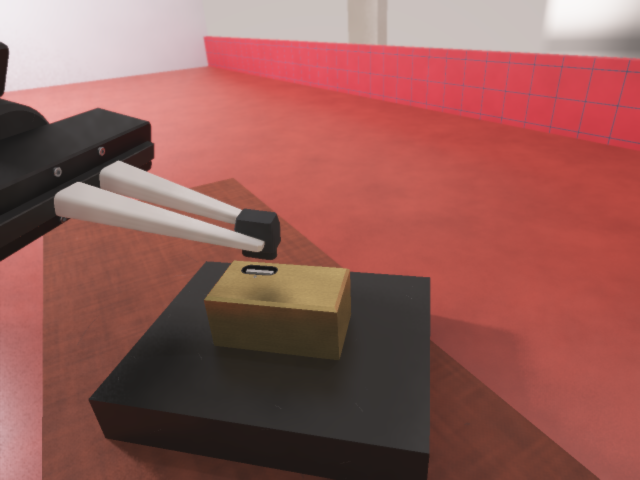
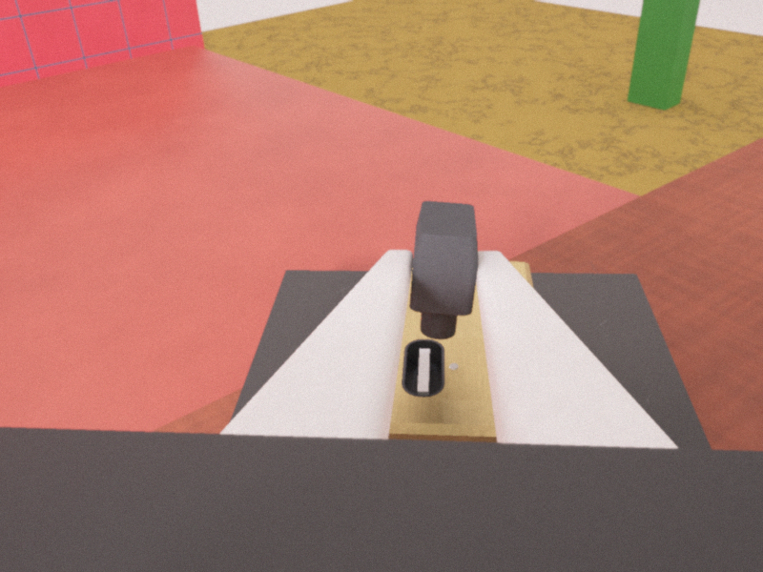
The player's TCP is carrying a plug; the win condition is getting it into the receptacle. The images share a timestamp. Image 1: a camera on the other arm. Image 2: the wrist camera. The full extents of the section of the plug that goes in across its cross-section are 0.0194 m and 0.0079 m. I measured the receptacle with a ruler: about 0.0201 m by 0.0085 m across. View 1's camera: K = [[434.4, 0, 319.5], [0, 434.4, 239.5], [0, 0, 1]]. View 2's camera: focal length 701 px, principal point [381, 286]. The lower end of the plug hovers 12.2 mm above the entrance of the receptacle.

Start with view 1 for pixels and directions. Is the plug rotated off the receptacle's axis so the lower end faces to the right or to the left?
left

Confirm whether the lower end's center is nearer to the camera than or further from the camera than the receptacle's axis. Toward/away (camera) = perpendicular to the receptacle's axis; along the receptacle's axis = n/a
nearer

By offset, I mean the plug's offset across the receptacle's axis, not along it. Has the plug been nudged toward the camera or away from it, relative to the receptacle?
Toward it

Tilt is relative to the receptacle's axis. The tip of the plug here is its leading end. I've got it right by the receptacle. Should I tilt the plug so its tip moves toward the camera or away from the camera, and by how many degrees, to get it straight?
Tip toward the camera, 6°
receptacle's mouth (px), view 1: [259, 270]
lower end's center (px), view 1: [259, 254]
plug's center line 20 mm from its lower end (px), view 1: [257, 223]
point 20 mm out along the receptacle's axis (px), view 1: [254, 238]
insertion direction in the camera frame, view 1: [0.06, 0.88, 0.48]
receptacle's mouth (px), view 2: [423, 366]
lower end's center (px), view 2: [437, 317]
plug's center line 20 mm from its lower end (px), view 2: [446, 237]
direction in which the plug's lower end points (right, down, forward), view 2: [-0.05, 0.88, 0.47]
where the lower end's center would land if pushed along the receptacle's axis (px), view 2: [437, 359]
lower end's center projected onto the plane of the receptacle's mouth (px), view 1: [262, 273]

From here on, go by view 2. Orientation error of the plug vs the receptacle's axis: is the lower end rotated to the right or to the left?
left

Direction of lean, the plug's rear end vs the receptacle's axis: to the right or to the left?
right

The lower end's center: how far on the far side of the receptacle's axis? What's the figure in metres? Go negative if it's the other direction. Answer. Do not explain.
0.0028
